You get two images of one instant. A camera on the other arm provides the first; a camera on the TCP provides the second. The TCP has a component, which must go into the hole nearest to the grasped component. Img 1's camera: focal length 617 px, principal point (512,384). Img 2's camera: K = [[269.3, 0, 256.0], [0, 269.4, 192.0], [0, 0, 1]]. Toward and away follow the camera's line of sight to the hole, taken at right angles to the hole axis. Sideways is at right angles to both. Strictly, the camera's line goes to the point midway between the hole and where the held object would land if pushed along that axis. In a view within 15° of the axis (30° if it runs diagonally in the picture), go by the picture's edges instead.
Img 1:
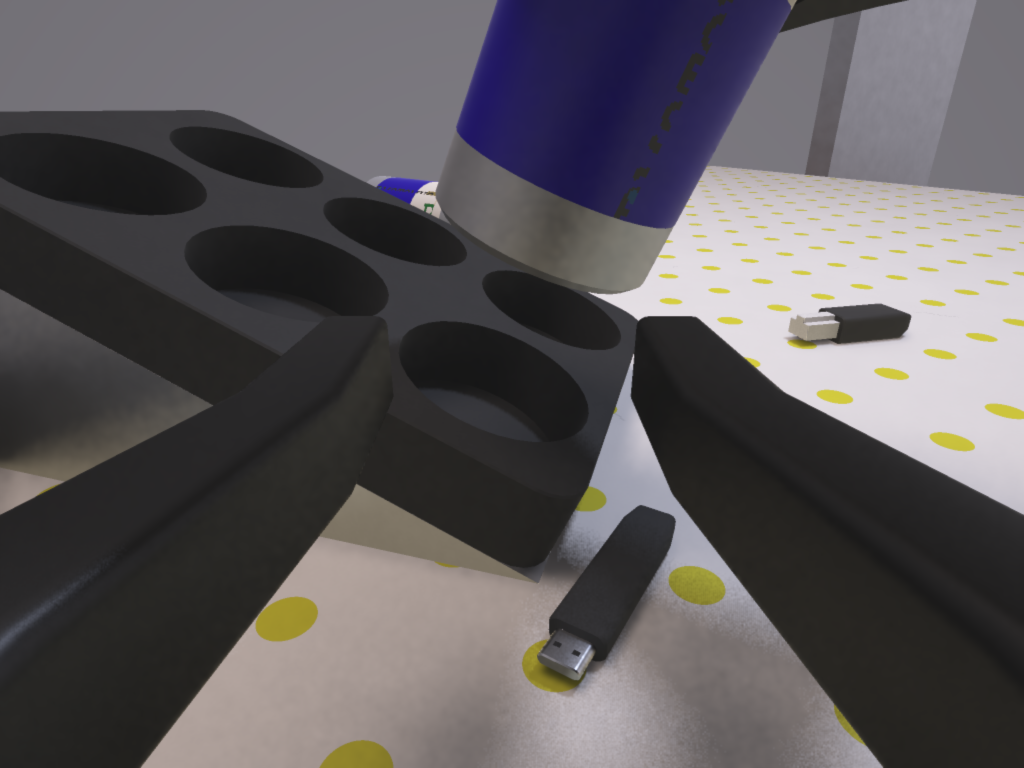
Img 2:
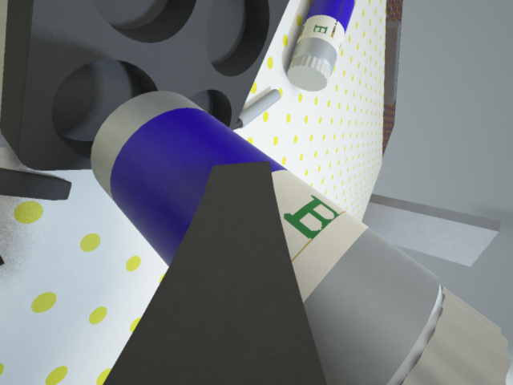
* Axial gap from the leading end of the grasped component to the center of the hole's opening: 35.2 mm
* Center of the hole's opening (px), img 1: (496,375)
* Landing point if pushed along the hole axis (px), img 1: (482,374)
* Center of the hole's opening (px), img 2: (114,114)
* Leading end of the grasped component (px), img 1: (538,241)
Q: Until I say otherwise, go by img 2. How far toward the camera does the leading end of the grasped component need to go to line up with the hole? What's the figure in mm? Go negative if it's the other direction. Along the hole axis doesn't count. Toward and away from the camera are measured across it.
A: -4.1
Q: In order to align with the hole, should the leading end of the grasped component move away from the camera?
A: Yes
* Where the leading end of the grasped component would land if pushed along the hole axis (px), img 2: (108,108)
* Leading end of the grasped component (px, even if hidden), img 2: (152,147)
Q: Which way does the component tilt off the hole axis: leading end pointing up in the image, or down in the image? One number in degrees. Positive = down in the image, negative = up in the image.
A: 0
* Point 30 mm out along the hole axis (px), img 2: (150,147)
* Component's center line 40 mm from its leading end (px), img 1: (625,39)
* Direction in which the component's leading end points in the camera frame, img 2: [-0.71, -0.57, 0.41]
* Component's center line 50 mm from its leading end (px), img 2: (238,226)
